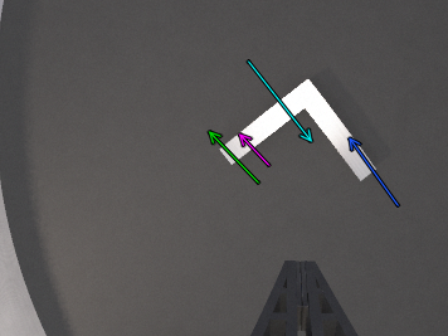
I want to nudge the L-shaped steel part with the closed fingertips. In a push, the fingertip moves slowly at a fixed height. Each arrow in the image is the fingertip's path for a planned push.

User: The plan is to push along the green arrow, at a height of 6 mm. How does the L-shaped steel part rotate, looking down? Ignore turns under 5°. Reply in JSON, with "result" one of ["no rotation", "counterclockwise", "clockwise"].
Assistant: {"result": "clockwise"}
